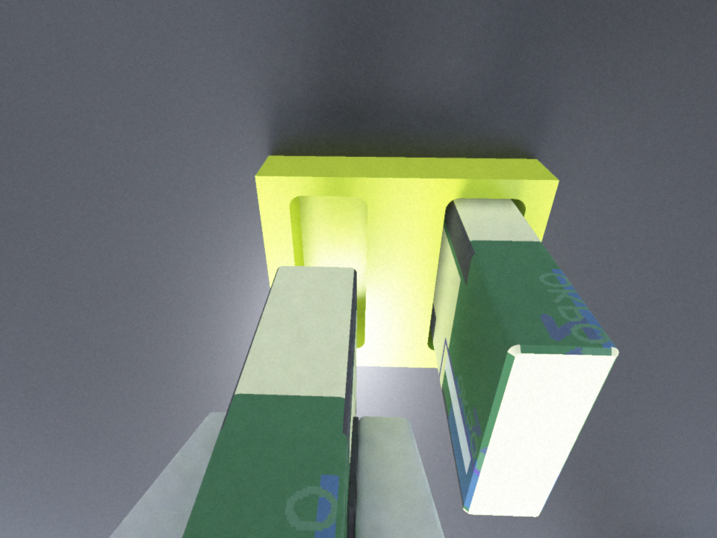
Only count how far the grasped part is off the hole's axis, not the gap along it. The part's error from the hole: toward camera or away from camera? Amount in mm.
Away from camera, 1.9 mm.

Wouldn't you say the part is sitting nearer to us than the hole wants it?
No

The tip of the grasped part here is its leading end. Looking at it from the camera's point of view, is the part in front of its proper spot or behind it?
behind
